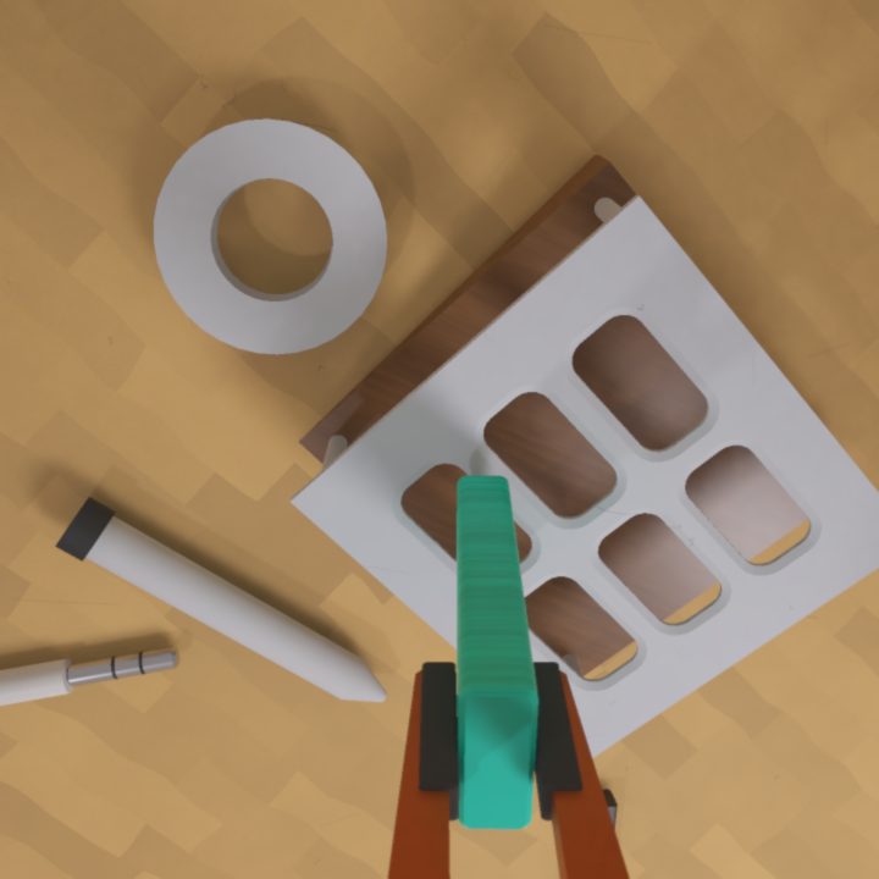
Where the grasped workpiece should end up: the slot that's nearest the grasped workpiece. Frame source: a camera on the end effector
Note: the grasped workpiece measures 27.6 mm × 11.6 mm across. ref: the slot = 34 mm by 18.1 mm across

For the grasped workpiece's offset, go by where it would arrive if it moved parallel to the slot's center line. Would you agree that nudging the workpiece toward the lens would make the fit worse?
Yes
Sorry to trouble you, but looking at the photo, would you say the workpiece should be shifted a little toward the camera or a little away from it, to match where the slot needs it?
away
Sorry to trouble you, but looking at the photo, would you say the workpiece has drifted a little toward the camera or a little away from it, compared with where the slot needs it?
toward
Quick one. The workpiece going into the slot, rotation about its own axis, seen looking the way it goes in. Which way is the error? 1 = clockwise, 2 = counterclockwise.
1
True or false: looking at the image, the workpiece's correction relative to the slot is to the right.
False
